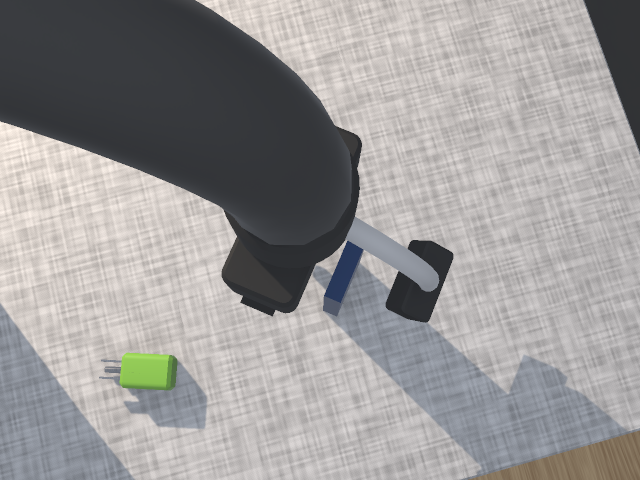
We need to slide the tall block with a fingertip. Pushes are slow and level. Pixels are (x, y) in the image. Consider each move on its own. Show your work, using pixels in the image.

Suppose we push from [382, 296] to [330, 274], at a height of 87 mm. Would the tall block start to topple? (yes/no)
Center of mass: [343, 277]
The push is 87 mm up, and the edge of the base is 7 mm past the center of mass.
Tipping takes table friction over about 0.1, and most tables have more.
Answer: yes

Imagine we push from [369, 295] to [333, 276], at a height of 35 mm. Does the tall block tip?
Center of mass: [343, 277]
The push is 35 mm up, and the edge of the base is 6 mm past the center of mass.
Tipping takes table friction over about 0.2, and most tables have more.
Answer: Yes
